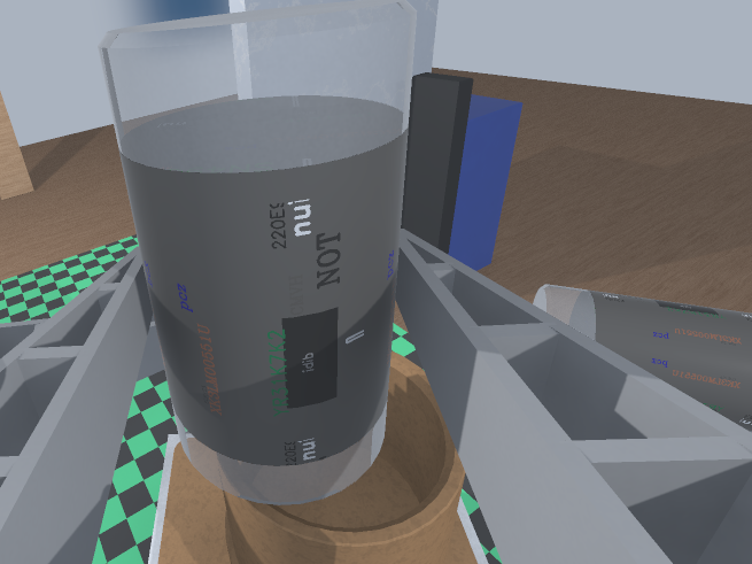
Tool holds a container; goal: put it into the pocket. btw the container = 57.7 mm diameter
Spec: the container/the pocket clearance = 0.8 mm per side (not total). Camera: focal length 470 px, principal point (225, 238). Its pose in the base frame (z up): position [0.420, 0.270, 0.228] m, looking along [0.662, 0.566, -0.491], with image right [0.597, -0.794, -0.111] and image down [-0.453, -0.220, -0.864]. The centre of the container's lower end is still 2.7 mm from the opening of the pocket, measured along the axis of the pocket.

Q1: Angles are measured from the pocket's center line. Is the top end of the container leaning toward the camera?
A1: No
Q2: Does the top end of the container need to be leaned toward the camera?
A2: Yes
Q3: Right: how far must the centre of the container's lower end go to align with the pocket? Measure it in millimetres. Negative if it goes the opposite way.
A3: 15.2
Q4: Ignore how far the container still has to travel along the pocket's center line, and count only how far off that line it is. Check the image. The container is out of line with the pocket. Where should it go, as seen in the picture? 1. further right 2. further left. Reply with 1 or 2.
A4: 1
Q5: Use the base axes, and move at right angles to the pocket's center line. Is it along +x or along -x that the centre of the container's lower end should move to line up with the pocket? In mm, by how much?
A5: +x, 8.5 mm
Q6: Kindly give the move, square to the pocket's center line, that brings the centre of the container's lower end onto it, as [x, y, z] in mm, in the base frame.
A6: [8.5, -12.6, 0.0]
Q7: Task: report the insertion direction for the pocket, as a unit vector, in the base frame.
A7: [0.00, 0.00, -1.00]
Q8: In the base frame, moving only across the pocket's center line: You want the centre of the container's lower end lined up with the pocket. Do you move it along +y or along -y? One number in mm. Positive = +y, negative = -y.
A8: -12.6
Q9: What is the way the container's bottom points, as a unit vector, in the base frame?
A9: [-0.04, -0.02, -1.00]
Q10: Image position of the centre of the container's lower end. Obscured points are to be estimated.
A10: (278, 412)
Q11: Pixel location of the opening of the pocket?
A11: (332, 417)
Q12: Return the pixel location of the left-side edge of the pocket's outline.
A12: (230, 415)
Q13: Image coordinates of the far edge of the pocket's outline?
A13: (325, 345)
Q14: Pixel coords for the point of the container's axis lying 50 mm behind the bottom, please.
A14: (268, 261)
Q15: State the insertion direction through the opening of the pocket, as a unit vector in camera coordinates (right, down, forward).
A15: [0.11, 0.86, 0.49]
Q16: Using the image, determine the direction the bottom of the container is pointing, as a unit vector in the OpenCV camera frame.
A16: [0.10, 0.89, 0.45]
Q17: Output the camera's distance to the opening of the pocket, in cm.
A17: 14.7 cm
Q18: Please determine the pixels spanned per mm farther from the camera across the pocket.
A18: 2.9
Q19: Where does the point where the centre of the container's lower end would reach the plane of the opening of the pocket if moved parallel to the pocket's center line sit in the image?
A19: (279, 418)
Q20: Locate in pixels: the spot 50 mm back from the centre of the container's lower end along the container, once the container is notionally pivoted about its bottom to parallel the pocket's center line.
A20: (267, 266)
